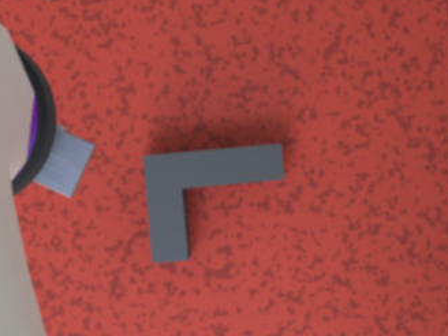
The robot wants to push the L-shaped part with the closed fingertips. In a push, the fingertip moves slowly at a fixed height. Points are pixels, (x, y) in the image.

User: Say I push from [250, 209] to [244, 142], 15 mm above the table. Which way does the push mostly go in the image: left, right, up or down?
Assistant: up

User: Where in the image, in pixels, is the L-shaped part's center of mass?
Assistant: [199, 186]

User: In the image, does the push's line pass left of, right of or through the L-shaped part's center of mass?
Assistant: Right of it

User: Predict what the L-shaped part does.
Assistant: It slides, and turns counterclockwise by about 35° (seen from above).
